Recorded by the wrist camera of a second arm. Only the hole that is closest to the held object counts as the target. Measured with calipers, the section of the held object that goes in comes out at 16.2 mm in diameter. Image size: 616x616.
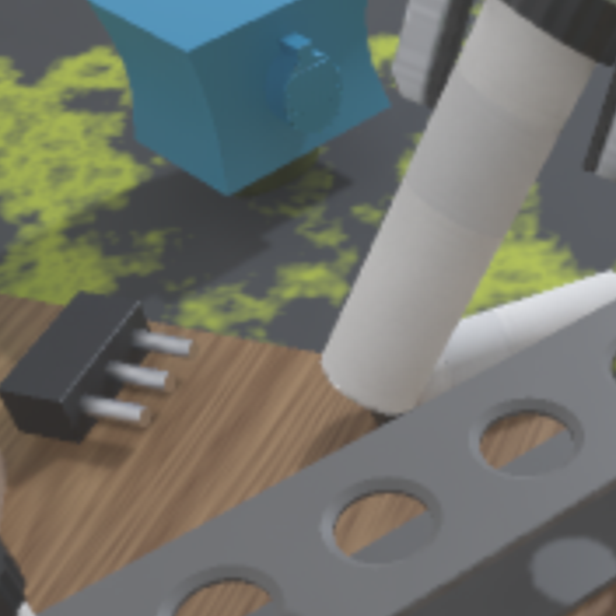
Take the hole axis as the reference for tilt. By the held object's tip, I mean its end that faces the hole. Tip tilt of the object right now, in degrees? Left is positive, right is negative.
+34°
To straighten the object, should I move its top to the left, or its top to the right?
Top to the left
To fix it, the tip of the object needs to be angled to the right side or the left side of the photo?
It needs to be angled to the right side.
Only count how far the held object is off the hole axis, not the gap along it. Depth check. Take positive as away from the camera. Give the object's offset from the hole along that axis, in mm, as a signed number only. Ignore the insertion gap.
+3
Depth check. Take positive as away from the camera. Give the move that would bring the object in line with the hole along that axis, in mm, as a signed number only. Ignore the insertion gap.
-3
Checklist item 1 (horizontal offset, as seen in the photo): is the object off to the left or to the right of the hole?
Right
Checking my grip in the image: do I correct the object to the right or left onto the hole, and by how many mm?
Left, 2 mm
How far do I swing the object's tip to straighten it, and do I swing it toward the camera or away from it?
9°, away from the camera
